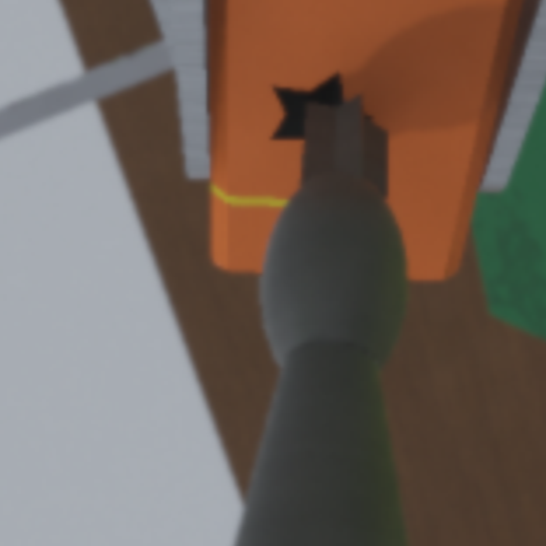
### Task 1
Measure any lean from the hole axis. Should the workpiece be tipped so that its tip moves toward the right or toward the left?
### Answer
Its tip should move toward the left.
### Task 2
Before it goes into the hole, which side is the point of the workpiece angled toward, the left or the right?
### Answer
It's angled toward the right.
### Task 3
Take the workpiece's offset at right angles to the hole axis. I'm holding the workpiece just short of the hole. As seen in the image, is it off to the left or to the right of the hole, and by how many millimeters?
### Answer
To the right, 2.6 mm
